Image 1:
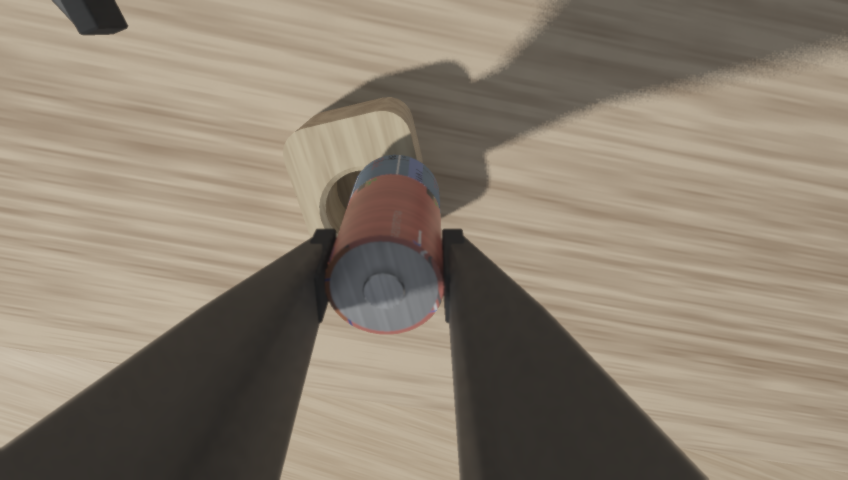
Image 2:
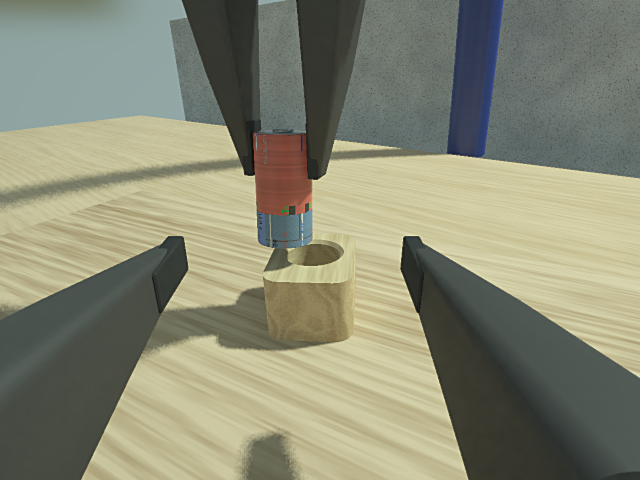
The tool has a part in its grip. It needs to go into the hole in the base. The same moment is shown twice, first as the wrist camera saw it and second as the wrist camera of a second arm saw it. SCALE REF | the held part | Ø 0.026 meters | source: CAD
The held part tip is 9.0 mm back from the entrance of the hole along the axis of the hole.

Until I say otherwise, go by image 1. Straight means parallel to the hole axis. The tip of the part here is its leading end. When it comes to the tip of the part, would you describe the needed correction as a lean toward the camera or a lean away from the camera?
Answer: Away
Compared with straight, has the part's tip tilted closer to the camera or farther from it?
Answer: Closer to the camera.
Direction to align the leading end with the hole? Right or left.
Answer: left
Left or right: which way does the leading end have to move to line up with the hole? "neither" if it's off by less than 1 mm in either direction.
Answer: left
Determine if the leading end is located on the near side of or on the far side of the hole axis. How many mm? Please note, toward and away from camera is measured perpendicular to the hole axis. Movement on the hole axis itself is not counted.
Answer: 11 mm to the near side
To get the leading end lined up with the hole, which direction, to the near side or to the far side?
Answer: far side
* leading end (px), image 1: [396, 194]
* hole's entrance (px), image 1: [365, 211]
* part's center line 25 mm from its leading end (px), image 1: [391, 233]
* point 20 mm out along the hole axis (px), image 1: [358, 235]
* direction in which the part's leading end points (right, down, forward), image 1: [0.01, -0.47, 0.88]
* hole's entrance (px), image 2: [313, 251]
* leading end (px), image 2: [285, 239]
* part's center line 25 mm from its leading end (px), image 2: [284, 188]
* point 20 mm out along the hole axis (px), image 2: [311, 214]
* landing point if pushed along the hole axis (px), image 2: [286, 256]
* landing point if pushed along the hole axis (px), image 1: [398, 186]
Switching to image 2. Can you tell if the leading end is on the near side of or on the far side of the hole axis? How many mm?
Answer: 4 mm to the near side
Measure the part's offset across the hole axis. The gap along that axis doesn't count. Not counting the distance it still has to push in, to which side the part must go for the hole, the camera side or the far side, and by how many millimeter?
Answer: To the far side, 4 mm.
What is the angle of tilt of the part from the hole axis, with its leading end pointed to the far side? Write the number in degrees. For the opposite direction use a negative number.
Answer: -5
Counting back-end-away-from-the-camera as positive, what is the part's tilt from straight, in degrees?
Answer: 5 degrees
